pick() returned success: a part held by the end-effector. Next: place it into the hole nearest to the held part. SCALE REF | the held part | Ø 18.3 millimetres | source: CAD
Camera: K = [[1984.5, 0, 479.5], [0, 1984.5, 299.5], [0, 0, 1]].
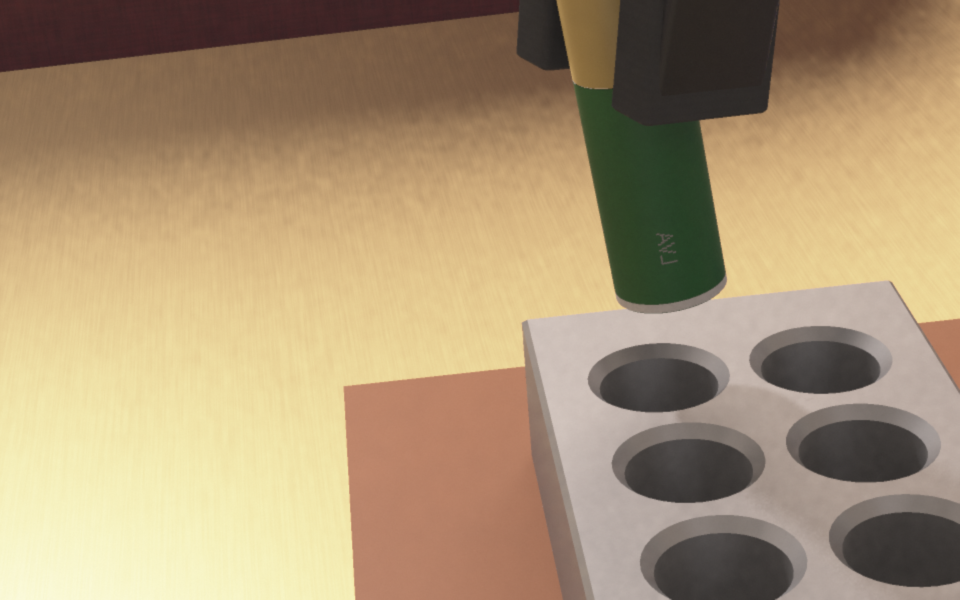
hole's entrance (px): (658, 376)
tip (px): (671, 289)
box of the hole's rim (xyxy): [599, 348, 718, 406]
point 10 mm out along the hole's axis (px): (656, 323)
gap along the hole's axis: 1.55 cm
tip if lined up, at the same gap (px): (655, 293)
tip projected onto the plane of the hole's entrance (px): (674, 373)

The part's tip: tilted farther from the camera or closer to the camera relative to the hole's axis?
closer

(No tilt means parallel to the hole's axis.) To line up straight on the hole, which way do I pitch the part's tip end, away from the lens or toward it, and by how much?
Away from the lens, 2.3°

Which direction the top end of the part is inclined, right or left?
It is inclined to the left.

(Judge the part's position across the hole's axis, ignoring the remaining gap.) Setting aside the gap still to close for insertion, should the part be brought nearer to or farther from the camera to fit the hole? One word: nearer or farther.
nearer

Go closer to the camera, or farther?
Closer.
